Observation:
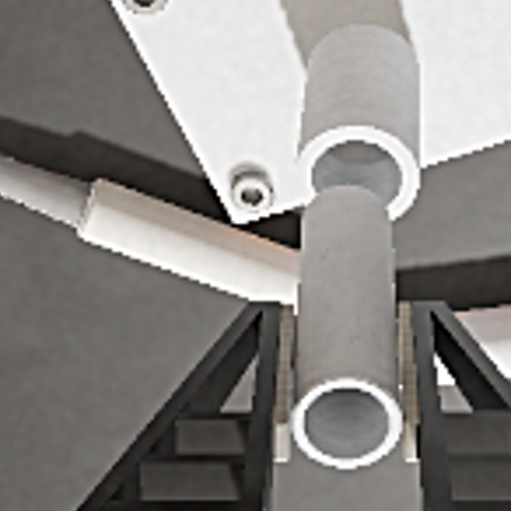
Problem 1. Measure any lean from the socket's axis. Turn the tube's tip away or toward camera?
toward
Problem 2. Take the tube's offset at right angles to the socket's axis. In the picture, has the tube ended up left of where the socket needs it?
Yes
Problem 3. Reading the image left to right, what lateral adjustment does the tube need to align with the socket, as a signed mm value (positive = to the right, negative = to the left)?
+1 mm
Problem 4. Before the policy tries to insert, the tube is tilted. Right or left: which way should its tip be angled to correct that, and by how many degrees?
Right, 2 degrees
